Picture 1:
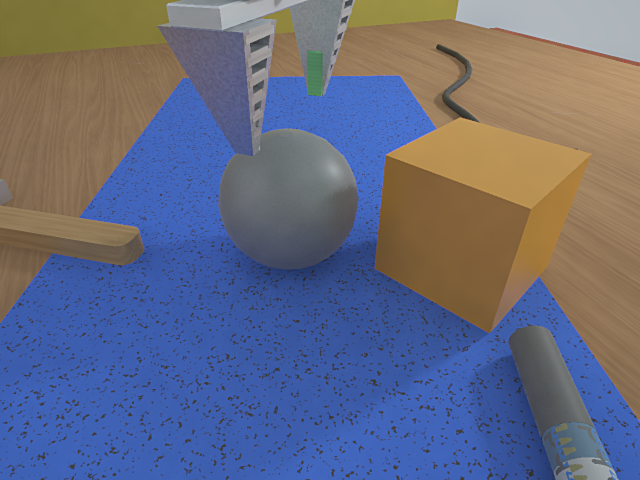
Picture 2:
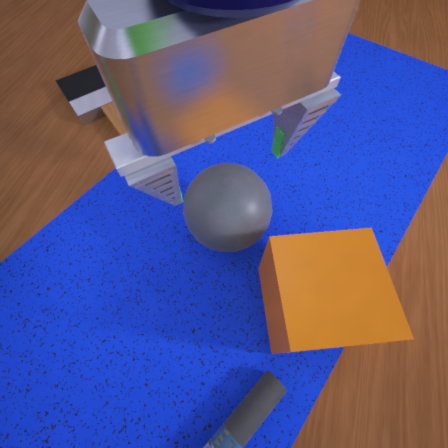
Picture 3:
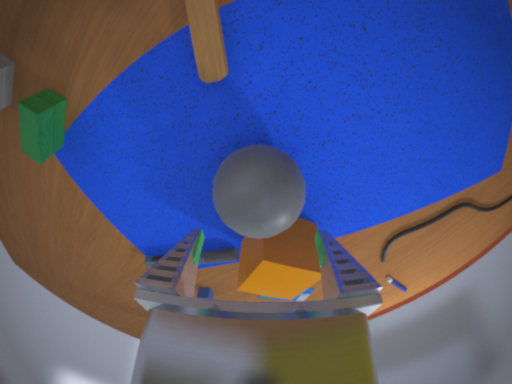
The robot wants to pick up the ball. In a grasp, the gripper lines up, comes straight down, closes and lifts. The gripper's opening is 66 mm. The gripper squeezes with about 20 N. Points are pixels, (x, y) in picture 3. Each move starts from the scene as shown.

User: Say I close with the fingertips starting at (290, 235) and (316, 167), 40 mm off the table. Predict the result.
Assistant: A finger hits the cube on the way in.

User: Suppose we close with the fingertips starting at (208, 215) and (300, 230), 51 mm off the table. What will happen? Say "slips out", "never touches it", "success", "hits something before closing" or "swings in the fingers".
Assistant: slips out
